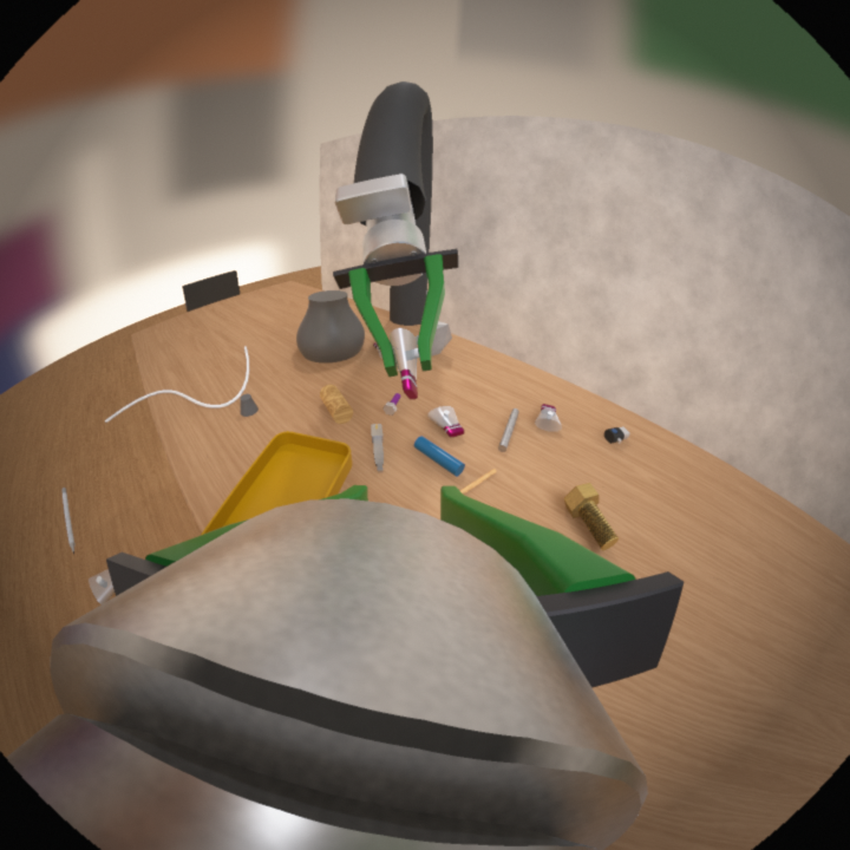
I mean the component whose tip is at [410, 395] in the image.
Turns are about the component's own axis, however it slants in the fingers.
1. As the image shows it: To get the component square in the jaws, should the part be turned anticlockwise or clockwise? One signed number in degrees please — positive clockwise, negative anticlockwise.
8
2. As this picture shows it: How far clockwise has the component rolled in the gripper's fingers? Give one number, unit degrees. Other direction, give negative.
-8
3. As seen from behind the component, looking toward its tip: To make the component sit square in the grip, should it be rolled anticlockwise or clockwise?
anticlockwise
